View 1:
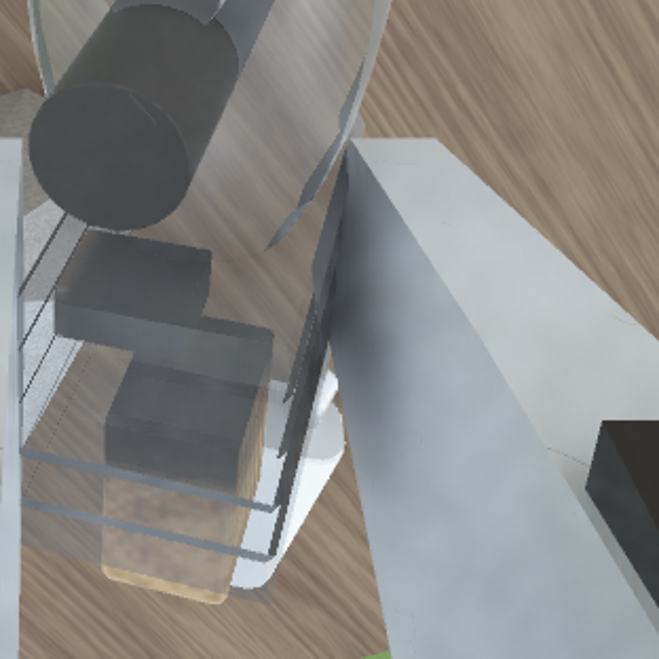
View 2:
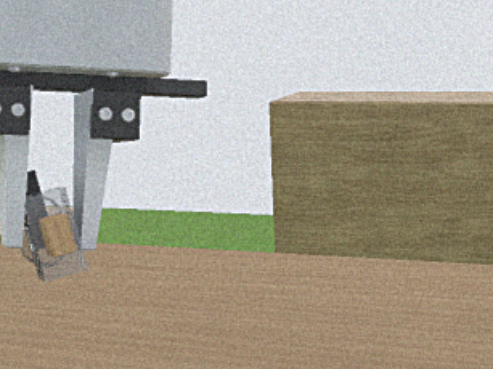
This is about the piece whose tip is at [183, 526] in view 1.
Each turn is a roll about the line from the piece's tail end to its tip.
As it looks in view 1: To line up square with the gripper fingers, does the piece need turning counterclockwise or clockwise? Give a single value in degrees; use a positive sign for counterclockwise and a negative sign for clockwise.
18
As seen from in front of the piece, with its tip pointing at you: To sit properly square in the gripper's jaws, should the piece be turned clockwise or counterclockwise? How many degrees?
clockwise, 18 deg
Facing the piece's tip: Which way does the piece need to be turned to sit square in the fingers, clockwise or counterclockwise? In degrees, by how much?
clockwise, 18 deg
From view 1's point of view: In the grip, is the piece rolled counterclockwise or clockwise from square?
clockwise
